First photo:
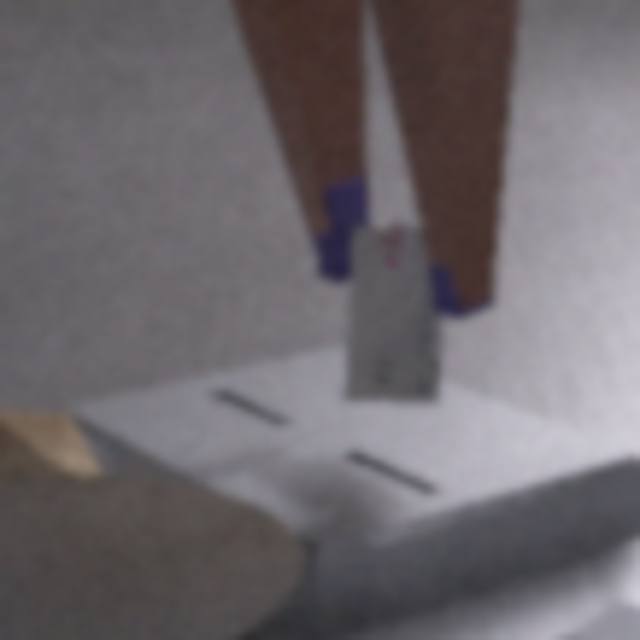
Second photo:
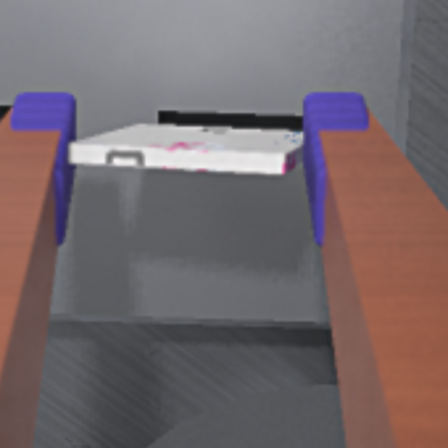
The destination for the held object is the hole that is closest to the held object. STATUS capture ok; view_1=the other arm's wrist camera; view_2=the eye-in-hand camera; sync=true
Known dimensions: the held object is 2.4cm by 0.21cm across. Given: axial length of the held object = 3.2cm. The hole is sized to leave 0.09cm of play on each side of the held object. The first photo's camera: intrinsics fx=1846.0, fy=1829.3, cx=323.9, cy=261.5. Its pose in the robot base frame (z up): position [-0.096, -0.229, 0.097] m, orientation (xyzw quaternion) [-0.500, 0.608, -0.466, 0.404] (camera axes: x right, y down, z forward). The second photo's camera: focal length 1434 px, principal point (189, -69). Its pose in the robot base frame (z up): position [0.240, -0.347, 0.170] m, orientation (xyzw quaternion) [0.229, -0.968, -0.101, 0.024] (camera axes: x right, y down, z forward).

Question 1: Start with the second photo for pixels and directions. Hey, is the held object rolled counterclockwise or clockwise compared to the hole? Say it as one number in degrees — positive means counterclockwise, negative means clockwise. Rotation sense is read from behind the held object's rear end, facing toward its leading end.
2

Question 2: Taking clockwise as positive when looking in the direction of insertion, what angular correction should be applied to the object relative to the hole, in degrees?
2°

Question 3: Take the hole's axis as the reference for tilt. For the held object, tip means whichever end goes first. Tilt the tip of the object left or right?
Left

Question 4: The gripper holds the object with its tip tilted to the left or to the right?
The tip is tilted to the right.

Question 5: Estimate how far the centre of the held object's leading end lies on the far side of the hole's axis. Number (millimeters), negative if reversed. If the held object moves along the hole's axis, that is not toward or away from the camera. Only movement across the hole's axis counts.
-3

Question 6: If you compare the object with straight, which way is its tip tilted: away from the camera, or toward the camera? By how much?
Away from the camera, 17 degrees

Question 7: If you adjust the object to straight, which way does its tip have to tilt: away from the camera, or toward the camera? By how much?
Toward the camera, 17 degrees
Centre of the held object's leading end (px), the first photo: (390, 402)
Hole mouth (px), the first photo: (390, 472)
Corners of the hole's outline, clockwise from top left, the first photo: (339, 454), (356, 450), (444, 490), (426, 495)
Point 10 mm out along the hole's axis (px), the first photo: (389, 418)
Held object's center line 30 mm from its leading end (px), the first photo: (399, 235)
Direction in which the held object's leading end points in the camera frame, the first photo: [-0.06, 0.99, -0.09]
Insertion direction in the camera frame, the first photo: [0.02, 0.97, 0.24]
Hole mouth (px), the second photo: (251, 127)
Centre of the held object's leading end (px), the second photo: (229, 136)
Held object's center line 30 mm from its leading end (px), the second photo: (177, 157)
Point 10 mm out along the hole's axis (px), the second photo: (254, 153)
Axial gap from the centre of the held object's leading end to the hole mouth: 11 mm
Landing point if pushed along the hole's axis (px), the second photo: (227, 107)
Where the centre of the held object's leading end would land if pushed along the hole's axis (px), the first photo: (391, 463)
